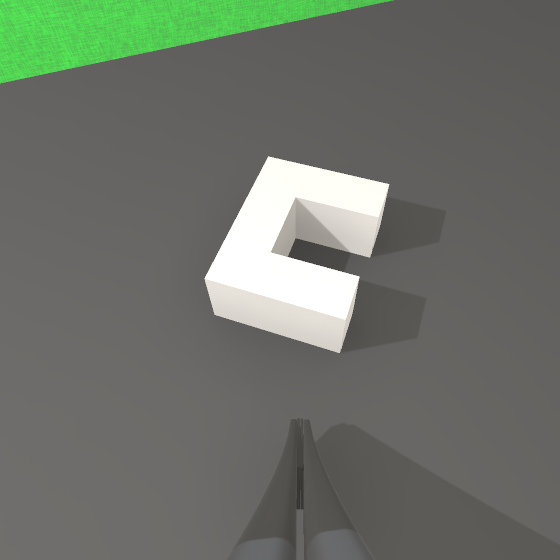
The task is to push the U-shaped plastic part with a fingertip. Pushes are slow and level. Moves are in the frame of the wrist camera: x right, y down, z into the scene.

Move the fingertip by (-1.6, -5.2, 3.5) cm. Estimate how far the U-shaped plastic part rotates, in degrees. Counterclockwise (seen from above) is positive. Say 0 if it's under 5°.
-9

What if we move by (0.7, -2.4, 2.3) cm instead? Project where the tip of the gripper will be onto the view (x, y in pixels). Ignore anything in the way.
(315, 364)
